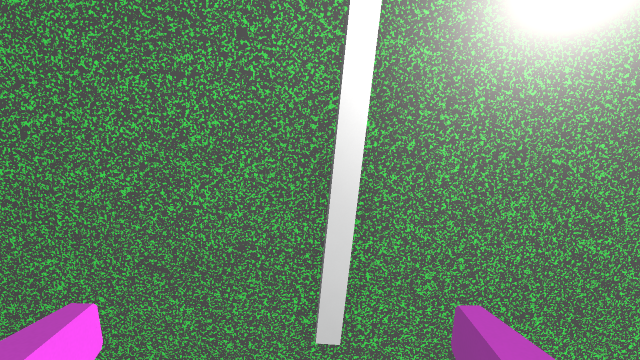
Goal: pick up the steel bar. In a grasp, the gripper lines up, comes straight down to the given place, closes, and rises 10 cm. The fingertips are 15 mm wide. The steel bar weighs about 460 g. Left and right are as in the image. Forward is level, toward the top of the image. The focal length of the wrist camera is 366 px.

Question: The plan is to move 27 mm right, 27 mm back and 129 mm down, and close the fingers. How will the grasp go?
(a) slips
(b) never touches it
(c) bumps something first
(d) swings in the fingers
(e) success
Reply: e

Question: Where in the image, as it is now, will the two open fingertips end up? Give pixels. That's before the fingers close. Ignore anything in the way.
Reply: (260, 231) and (418, 233)
